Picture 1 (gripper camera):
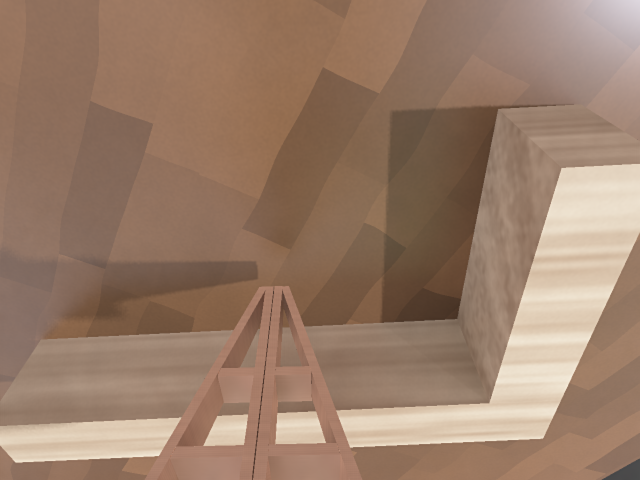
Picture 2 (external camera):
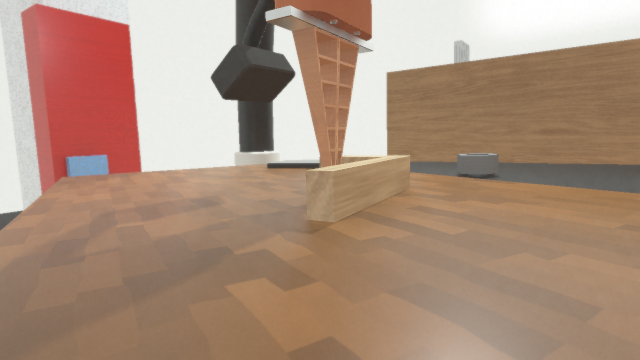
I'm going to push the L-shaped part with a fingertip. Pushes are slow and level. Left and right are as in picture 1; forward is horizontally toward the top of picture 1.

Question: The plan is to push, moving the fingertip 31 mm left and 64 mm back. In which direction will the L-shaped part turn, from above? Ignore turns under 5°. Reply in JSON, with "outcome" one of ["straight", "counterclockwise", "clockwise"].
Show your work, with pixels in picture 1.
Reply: The push goes from [275, 295] to [191, 441].
In picture 1, it goes mostly down.
The center of mass is at [343, 354]. Projected to the push's height, it's at [342, 344].
The push's line passes left of the center of mass.
Pushing down, left of the center of mass, turns it counterclockwise.
Answer: {"outcome": "counterclockwise"}
